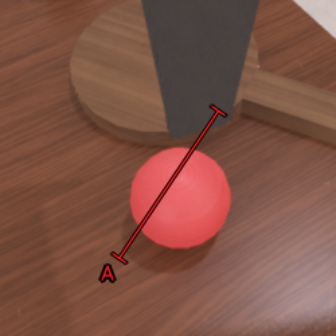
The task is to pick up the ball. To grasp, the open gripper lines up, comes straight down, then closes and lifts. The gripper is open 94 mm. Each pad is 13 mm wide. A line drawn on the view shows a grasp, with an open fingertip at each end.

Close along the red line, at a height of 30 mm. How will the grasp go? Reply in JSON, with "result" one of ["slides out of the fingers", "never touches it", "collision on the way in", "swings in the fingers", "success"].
{"result": "success"}
